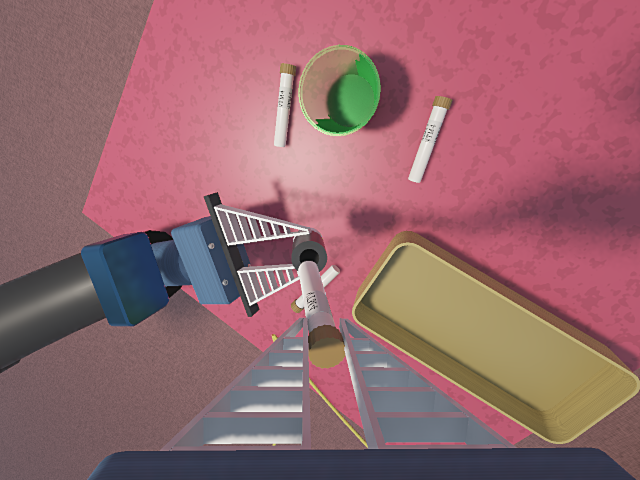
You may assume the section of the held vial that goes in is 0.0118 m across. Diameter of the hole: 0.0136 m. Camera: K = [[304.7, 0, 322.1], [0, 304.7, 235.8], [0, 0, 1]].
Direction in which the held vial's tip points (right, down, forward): [-0.15, -0.34, 0.93]
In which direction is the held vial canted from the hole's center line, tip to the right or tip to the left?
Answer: Left
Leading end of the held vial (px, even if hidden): (308, 269)
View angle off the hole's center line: 18 deg
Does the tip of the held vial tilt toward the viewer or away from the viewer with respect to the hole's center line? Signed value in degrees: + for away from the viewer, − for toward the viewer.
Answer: -6
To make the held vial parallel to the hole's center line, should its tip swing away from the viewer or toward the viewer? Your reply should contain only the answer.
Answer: Away
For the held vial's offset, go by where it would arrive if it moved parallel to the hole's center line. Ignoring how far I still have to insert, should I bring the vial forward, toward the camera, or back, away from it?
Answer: I should bring it back.
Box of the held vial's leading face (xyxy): [299, 261, 316, 276]
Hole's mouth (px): (309, 258)
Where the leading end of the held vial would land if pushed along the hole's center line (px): (307, 256)
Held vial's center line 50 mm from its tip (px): (319, 317)
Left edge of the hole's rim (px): (299, 259)
